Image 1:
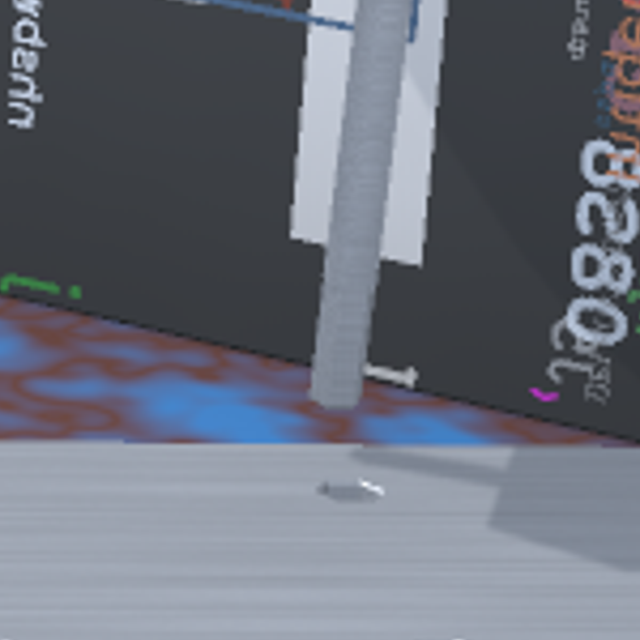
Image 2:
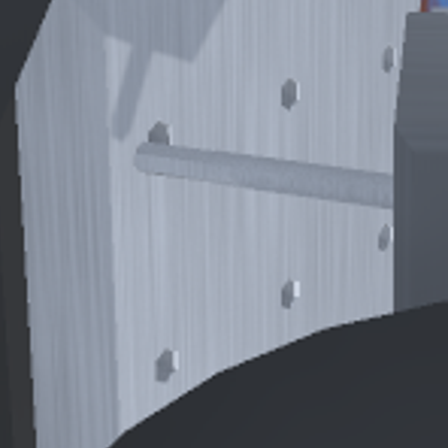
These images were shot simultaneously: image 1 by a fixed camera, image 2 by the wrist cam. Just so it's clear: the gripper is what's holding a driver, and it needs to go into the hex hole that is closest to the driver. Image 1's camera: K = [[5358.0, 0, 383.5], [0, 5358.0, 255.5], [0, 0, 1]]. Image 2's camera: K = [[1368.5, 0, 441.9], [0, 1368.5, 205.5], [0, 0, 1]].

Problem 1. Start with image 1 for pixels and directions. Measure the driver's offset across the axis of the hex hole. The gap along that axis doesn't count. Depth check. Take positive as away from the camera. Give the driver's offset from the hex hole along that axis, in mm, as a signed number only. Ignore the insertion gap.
+8.6

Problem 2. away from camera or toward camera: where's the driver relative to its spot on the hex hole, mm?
away from camera, 8.6 mm

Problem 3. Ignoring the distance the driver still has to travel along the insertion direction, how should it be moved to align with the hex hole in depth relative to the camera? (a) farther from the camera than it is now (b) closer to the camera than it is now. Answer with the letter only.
b

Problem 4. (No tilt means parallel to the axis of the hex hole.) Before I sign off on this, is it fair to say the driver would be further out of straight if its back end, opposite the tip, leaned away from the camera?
No

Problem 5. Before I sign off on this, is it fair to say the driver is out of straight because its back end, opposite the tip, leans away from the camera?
No

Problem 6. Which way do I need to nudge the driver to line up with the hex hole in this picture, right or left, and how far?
Right, 1.7 mm

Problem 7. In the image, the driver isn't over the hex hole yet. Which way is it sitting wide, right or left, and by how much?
Left, 1.7 mm

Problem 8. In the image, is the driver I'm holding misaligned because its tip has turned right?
No

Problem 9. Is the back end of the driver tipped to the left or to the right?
right

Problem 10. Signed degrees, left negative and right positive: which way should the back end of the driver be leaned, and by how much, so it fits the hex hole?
-2°
